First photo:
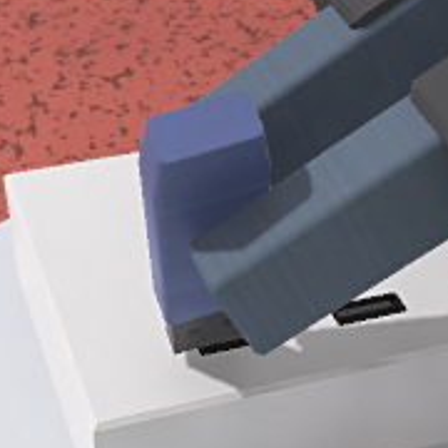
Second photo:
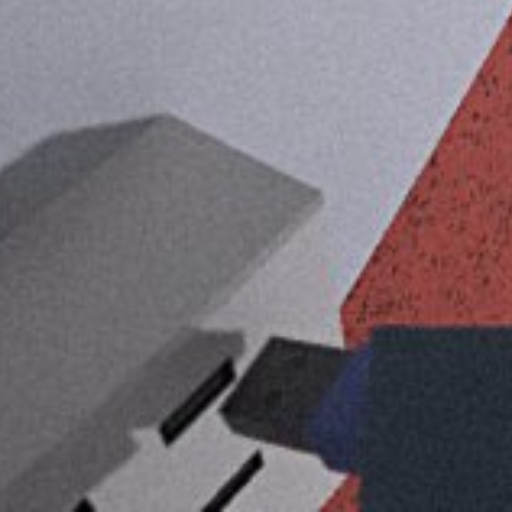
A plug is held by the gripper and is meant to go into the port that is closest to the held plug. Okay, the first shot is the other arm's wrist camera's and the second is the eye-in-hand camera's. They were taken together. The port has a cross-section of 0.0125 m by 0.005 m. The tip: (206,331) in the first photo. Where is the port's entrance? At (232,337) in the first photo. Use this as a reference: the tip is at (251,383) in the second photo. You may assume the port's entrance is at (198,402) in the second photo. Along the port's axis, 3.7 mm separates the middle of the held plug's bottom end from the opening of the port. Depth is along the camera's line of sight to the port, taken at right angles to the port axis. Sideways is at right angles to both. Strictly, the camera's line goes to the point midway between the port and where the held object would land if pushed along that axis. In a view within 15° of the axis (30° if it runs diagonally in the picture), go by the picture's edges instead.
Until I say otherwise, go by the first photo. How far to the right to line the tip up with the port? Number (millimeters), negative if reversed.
+4.1
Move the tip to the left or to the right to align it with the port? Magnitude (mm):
4.1 mm right
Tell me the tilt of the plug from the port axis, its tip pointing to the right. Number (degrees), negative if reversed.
+1
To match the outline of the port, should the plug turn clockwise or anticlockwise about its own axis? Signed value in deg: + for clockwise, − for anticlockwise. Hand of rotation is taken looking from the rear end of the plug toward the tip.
0
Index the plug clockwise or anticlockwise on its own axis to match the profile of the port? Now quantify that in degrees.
0°
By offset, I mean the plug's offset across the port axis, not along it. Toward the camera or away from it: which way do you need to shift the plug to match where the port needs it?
Away
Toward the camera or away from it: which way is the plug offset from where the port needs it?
Toward
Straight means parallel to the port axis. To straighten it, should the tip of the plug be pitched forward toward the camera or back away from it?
The tip should be pitched forward toward the camera.
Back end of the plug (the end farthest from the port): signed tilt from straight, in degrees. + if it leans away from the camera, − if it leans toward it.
-20°
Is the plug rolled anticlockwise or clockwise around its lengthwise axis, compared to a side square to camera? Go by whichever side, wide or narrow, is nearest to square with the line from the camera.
anticlockwise
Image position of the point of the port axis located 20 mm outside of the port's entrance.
(241,233)
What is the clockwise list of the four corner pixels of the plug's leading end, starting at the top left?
(165,330), (238,308), (248,332), (174,355)
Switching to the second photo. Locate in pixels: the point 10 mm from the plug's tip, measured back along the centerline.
(327,400)
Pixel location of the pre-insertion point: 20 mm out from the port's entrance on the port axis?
(351,492)
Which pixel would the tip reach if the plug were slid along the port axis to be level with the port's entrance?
(225,368)
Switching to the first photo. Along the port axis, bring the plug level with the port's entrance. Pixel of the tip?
(206,349)
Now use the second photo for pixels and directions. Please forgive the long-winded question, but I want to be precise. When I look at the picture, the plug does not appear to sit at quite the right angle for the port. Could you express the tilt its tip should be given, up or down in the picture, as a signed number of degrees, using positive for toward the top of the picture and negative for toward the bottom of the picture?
+14°
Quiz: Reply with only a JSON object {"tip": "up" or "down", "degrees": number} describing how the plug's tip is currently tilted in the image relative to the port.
{"tip": "down", "degrees": 14}
